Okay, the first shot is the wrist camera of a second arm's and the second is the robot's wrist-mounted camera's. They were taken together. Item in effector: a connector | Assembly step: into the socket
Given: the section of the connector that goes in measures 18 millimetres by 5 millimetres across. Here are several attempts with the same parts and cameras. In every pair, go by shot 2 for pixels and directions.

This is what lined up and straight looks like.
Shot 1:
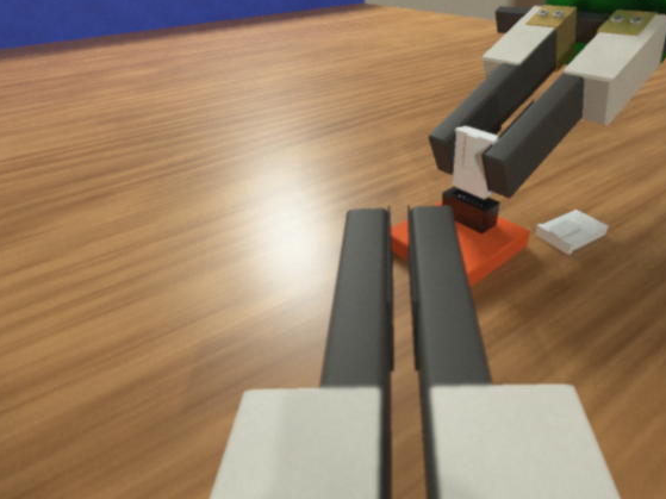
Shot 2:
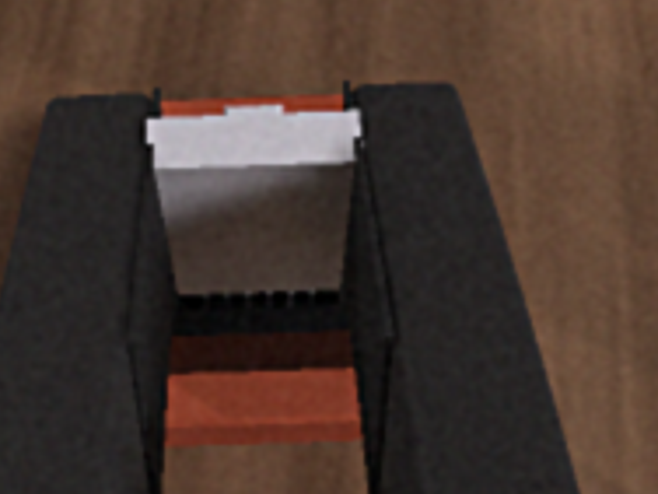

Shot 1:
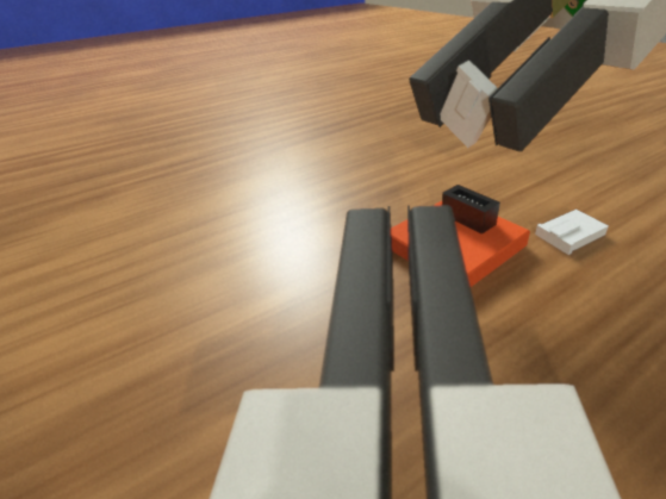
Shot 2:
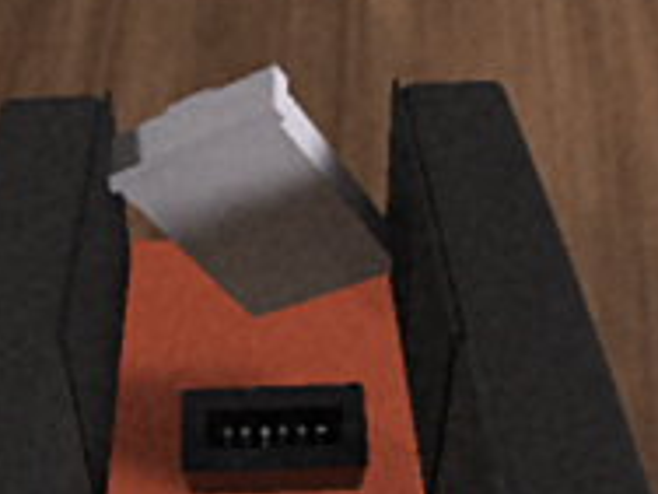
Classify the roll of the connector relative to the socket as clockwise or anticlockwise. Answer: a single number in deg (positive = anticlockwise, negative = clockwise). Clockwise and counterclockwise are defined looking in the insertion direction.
0
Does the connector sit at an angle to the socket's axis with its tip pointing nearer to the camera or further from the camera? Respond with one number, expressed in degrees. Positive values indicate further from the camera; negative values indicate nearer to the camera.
-10
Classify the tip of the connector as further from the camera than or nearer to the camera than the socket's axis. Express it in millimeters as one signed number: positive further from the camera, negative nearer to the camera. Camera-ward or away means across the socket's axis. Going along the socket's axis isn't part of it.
6.8
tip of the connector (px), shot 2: (325, 278)
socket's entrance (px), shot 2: (273, 427)
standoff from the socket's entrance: 32.0 mm

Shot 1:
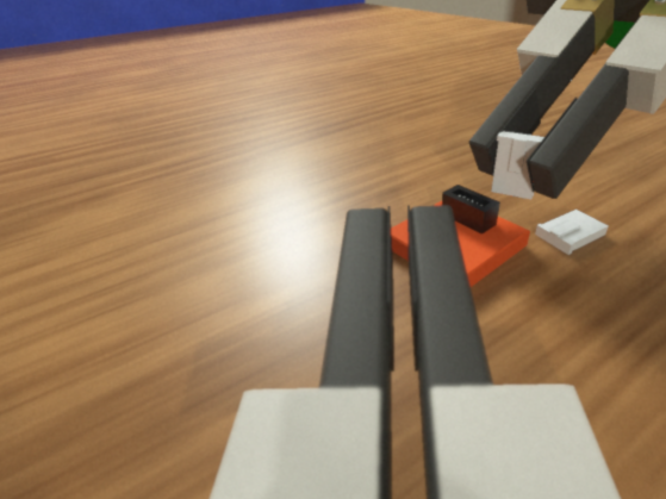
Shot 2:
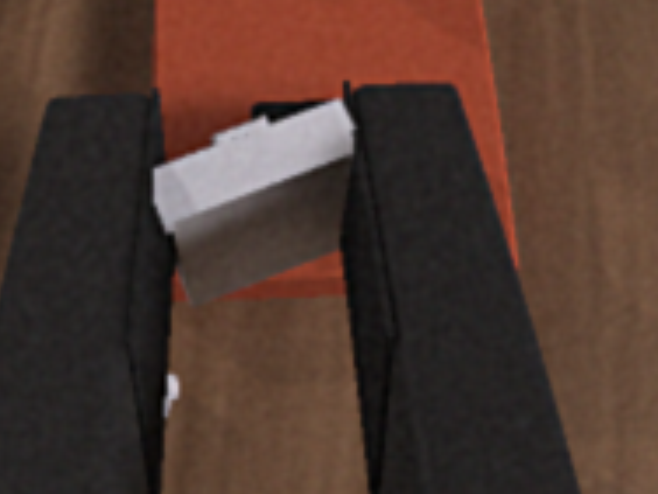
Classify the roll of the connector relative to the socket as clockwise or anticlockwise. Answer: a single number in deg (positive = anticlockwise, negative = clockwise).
20
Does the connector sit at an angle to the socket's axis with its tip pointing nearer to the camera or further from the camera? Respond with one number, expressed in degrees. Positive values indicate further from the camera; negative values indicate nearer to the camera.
0
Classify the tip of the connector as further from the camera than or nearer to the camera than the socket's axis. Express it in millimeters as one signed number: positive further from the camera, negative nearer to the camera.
-16.1
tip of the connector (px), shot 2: (257, 260)
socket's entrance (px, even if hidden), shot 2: (356, 143)
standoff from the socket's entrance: 0.9 mm

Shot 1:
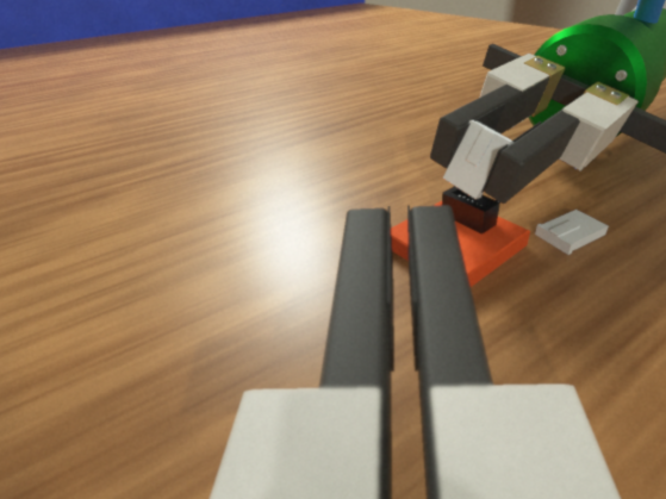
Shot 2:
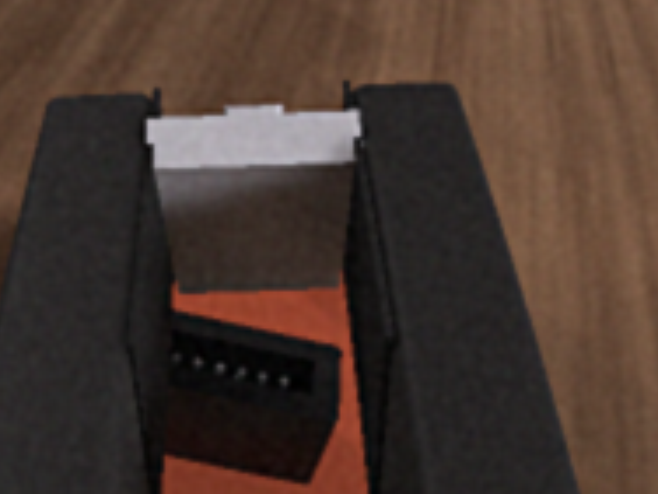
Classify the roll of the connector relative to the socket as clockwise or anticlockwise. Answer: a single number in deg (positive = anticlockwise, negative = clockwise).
9
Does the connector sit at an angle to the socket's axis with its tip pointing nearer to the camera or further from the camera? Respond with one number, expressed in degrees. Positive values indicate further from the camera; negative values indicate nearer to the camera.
24
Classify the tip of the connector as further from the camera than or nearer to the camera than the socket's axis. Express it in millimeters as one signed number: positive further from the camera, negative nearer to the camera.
7.1
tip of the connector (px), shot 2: (258, 272)
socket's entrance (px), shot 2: (233, 360)
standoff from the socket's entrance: 7.3 mm
